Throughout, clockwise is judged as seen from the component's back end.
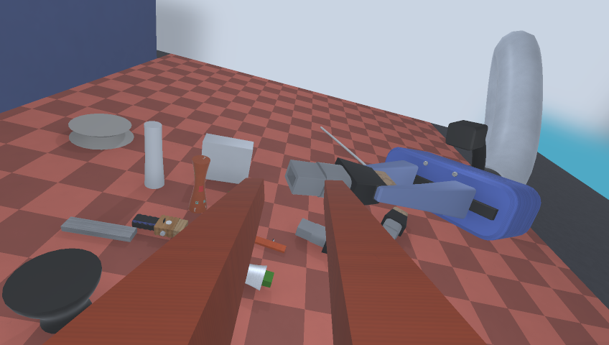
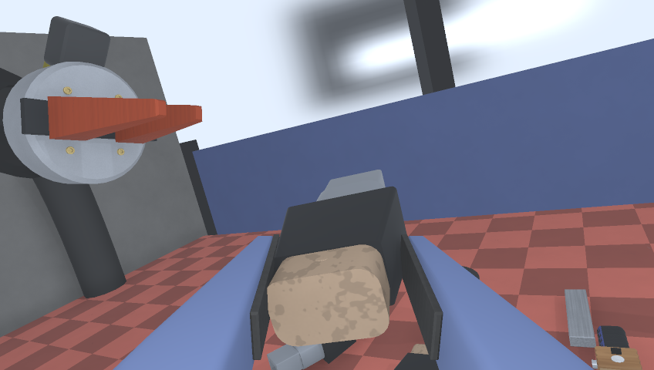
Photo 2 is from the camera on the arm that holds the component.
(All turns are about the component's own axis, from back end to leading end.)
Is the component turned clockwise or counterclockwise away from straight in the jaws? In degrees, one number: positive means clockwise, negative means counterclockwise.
-14.9

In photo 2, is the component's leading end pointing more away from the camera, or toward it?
away
